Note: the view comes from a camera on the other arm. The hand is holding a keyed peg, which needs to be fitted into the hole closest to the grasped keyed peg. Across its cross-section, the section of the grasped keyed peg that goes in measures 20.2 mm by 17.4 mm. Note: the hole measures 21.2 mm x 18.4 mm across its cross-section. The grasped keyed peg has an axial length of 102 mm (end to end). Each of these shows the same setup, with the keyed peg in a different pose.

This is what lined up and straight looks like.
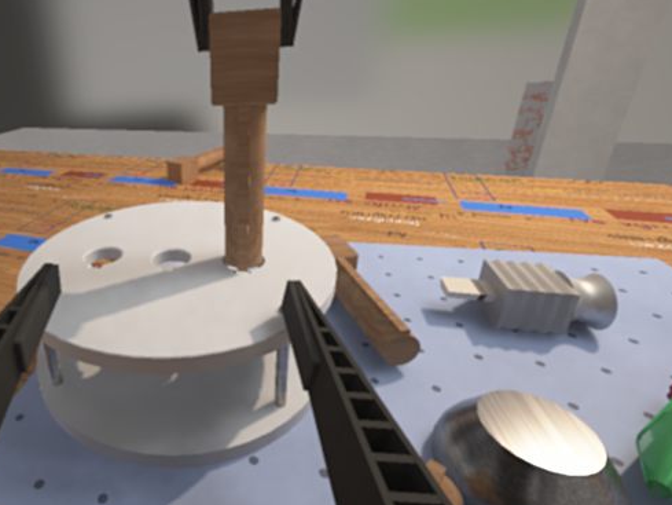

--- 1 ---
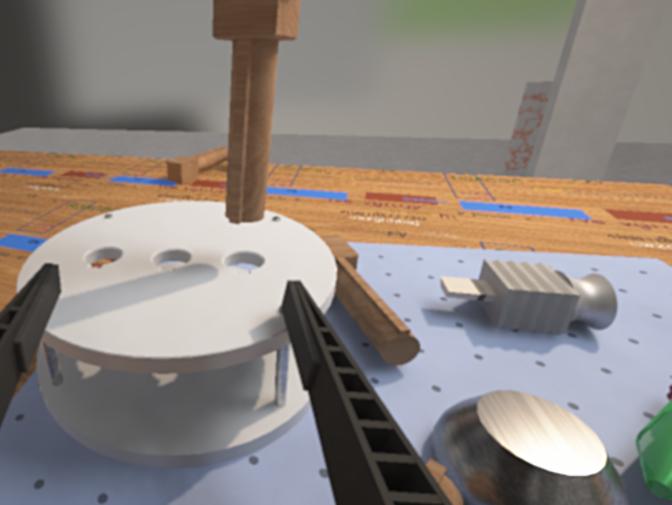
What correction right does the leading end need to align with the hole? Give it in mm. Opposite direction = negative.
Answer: 0

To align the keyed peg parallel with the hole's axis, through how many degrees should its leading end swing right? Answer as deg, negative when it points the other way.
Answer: 3

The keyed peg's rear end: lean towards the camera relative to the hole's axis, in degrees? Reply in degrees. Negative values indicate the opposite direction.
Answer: -2

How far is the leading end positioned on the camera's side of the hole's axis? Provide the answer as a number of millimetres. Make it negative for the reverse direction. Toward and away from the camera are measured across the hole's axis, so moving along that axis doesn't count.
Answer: 0

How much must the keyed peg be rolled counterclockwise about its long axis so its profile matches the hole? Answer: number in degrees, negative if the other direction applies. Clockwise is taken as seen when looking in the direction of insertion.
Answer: 22
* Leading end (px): [244, 215]
